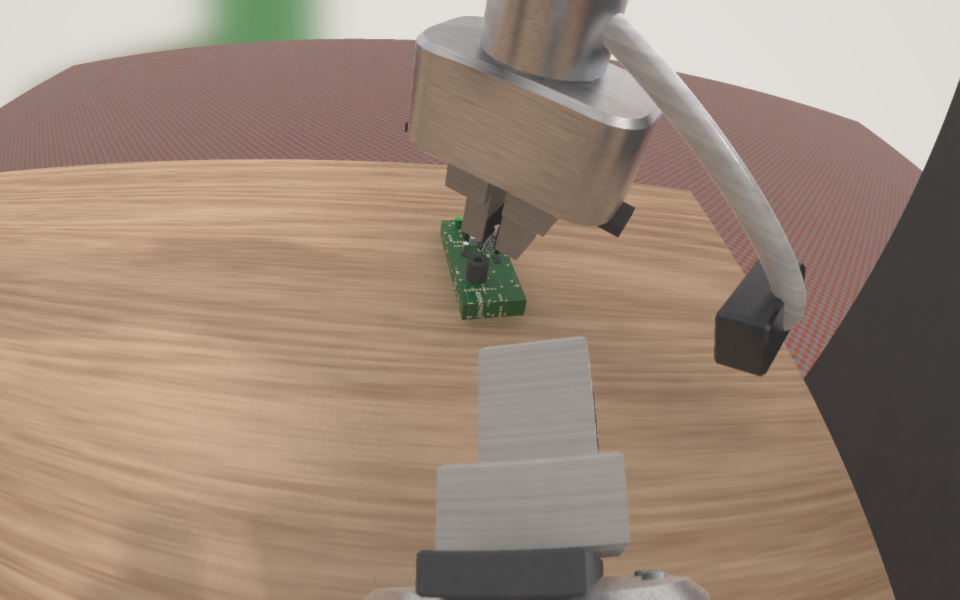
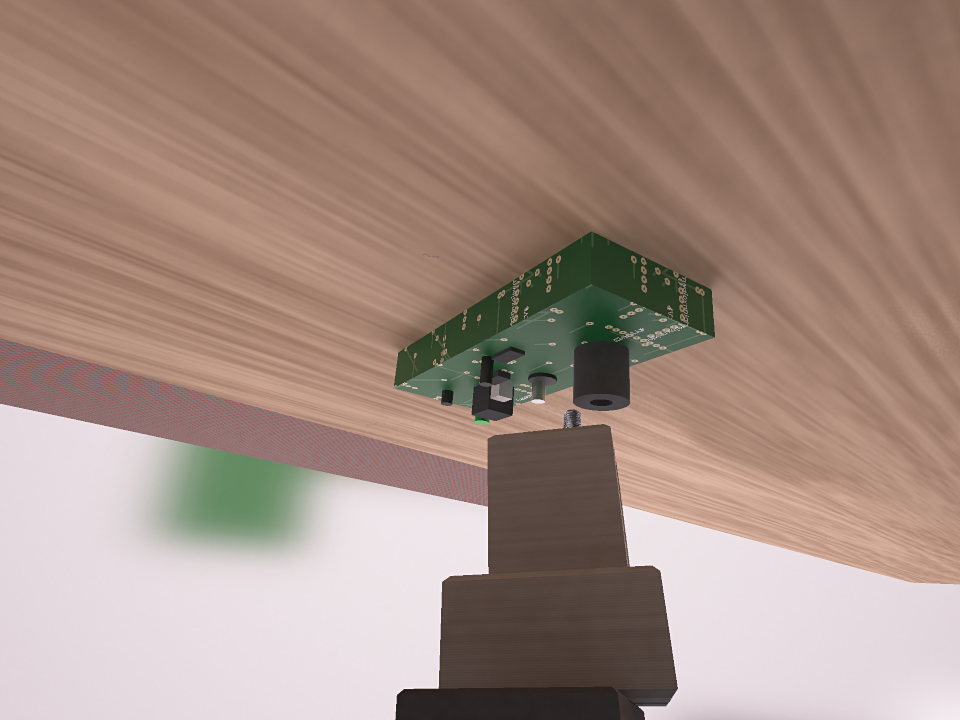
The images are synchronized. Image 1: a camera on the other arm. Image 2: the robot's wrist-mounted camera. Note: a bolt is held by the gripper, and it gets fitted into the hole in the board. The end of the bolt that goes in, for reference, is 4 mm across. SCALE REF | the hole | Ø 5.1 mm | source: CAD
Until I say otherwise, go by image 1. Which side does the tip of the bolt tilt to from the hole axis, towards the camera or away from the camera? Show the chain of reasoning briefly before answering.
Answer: Tip at (485, 250)
10 mm back along its center line: (492, 239)
If it were straight, that would be at (487, 235)
The difference has a component of 2.2 px towards the camera
At about 1.0 px/mm, that's 2.2 / 1.0 = 2.2 mm
Its tail end leans asin(2.2 / 10) = 13° that way, so its tip points away from the camera
Answer: Away
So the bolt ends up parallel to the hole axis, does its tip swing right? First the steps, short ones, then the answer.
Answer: Tip at (485, 250)
10 mm back along its center line: (492, 239)
If it were straight, that would be at (487, 235)
The difference has a component of 5.7 px right
At about 1.82 px/mm, that's 5.7 / 1.82 = 3.1 mm
Its tail end leans asin(3.1 / 10) = 18° that way, so its tip points left
Answer: Yes
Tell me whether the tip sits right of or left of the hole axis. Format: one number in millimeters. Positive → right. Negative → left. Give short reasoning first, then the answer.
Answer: Tip at (485, 250), hole at (478, 259)
Gap along the axis ≈ 3.0 mm
Pushed straight in, it lands at (484, 254)
Its miss has a component of 6.2 px right
Scale that way ≈ 1.79 px/mm
Offset = 6.2 / 1.79 = 3.5 mm
Answer: +3.5
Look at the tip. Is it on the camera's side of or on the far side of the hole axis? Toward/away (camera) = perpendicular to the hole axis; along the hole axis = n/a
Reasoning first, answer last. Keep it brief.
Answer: Image 1: tip at (485, 250), hole at (478, 259)
Image 2: tip at (572, 414), hole at (601, 402)
Let g be the gap along the axis, d the offset away from image 1's camera, and s the offset to the right in image 1
s ≈ 3.5 mm
In image 1 it looks 5.5 mm out along the axis: 0.81 g + 0.59 d = 5.5
In image 2 it looks -6.4 mm across the axis (right is positive): -0.86 d - 0.51 s = -6.4
Solving: g = 2.9 mm, d = 5.4 mm
Answer: Far side
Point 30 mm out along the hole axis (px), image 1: (483, 213)
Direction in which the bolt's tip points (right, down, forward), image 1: [-0.38, 0.53, 0.76]
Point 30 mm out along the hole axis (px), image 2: (601, 540)
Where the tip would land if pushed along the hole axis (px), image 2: (572, 401)
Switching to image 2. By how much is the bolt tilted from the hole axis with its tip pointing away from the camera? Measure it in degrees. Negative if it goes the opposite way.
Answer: +22
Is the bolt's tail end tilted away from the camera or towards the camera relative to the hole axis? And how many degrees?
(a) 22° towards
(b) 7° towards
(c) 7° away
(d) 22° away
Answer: a
